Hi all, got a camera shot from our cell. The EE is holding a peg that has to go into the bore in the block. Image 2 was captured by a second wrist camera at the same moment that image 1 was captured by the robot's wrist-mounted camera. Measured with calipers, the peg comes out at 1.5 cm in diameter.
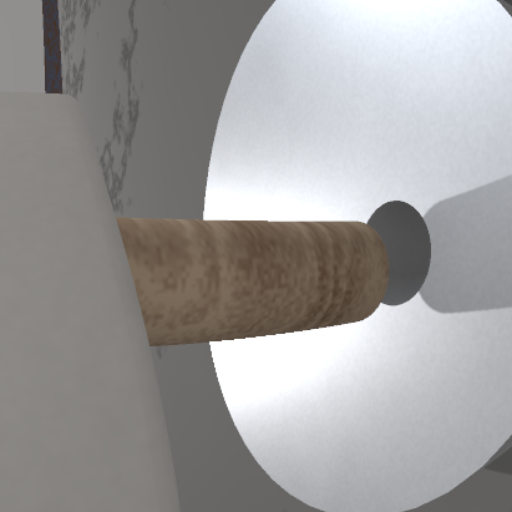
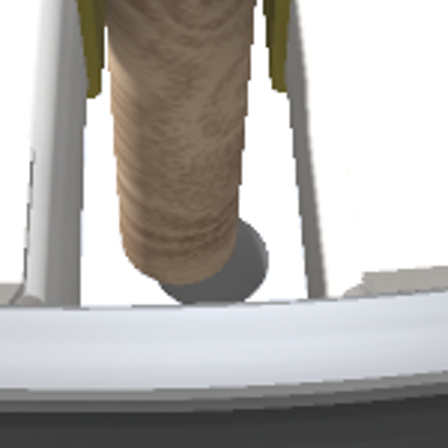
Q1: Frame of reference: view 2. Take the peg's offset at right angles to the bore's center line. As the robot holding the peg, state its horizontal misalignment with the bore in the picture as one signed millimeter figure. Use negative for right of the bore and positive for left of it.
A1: +4.1 mm
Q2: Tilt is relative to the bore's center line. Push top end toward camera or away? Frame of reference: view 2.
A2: away
